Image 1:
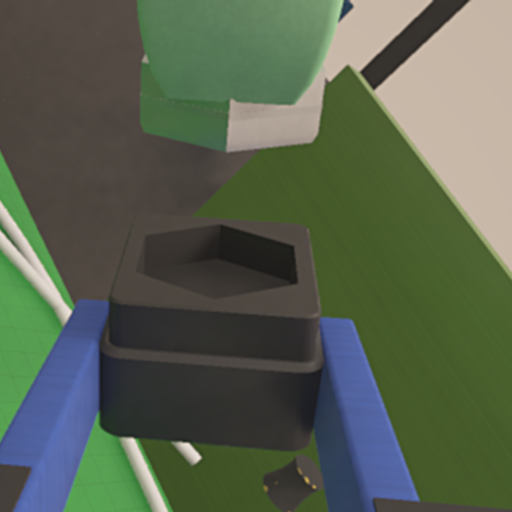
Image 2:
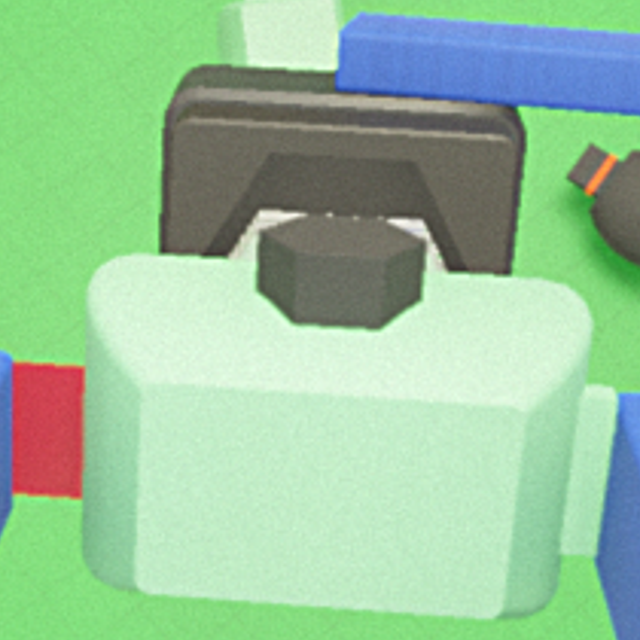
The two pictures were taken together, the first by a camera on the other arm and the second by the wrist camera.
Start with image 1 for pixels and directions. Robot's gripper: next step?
It's lined up and straight, so slide it straight in.
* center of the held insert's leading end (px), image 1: (228, 123)
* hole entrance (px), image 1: (217, 258)
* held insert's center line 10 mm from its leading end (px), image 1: (234, 53)
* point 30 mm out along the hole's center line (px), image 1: (233, 66)
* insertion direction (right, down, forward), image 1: [-0.03, 0.86, 0.52]
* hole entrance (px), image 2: (333, 278)
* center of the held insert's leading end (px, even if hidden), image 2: (331, 344)
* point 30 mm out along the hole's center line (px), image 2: (329, 374)
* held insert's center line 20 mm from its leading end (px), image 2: (327, 421)
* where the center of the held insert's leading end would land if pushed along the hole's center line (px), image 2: (333, 278)
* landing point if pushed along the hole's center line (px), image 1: (217, 258)
